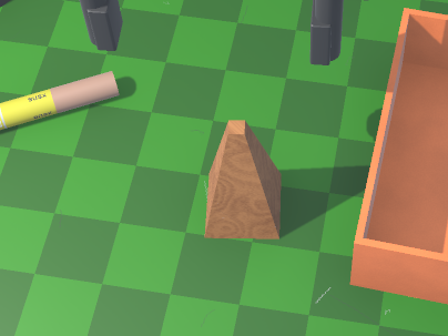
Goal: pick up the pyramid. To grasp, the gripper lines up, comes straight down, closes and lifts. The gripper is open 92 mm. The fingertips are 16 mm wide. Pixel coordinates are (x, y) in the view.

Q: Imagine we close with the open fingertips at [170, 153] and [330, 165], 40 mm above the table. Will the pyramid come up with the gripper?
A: Yes.
